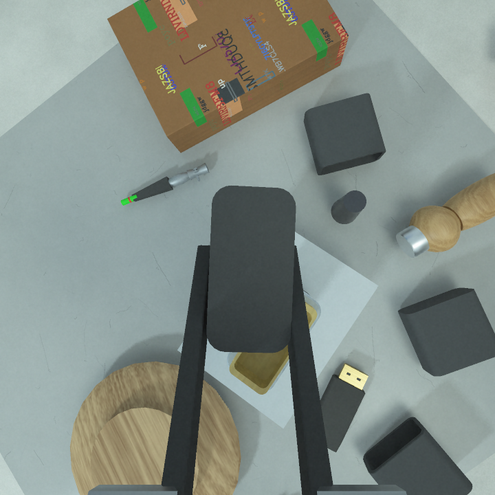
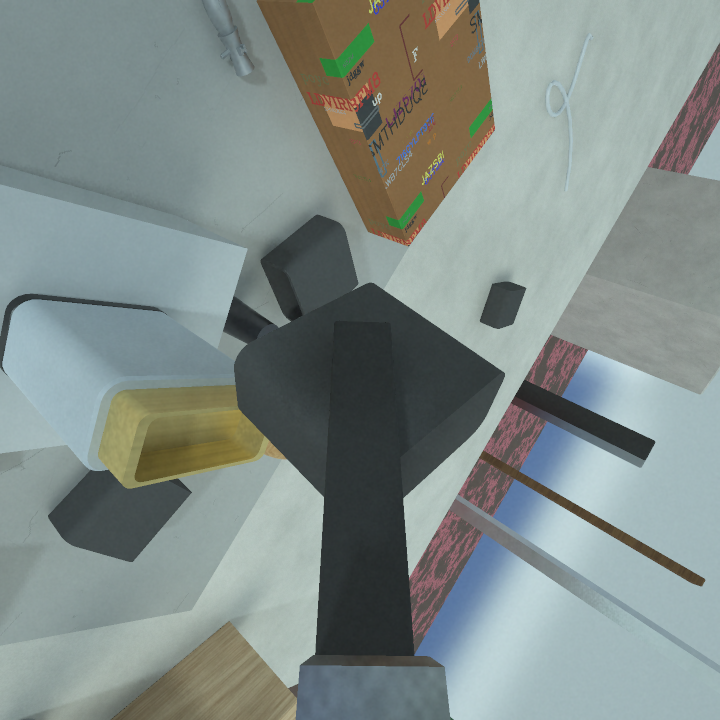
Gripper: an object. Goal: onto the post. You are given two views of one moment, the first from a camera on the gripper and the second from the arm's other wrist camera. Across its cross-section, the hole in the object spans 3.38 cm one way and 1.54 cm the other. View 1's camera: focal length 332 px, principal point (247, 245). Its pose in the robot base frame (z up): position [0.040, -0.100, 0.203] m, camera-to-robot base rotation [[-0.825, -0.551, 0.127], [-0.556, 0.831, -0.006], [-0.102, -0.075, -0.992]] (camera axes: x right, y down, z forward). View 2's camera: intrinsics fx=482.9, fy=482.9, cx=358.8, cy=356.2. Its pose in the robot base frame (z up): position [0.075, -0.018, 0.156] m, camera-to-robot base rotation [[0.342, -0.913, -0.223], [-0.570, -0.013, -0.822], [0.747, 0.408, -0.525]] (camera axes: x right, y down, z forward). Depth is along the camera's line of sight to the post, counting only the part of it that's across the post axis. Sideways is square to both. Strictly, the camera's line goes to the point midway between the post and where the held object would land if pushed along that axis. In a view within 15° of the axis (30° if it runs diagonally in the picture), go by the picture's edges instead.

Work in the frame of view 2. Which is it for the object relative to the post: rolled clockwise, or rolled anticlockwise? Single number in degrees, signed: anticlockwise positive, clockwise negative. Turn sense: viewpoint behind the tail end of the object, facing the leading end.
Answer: +31.6
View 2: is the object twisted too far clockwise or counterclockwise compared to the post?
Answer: counterclockwise
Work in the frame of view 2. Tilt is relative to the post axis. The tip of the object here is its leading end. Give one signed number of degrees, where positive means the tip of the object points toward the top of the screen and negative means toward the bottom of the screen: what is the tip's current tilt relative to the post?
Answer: 7.8
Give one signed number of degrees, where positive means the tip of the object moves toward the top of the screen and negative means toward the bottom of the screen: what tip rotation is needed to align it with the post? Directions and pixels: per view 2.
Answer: -7.8
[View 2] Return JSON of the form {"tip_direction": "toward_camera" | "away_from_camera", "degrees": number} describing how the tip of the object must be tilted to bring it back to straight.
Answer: {"tip_direction": "away_from_camera", "degrees": 6.1}
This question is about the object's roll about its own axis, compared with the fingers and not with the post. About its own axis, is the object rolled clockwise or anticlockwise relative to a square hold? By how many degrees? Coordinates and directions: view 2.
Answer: Clockwise, 2.3°
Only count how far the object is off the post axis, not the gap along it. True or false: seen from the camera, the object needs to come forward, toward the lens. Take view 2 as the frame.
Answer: True
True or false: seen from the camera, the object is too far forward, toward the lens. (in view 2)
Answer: False
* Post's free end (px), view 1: (272, 341)
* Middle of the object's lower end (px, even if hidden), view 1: (244, 262)
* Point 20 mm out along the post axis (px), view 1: (270, 357)
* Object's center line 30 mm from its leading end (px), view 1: (250, 268)
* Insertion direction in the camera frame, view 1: [0.10, 0.08, 0.99]
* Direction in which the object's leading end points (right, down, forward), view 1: [-0.06, 0.01, 1.00]
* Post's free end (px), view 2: (211, 440)
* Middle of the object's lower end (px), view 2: (311, 344)
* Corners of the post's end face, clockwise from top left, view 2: (140, 414), (282, 401), (262, 459), (119, 491)
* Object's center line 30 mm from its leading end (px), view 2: (418, 434)
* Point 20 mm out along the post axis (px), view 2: (278, 498)
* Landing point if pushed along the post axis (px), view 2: (302, 340)
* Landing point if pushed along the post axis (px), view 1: (245, 262)
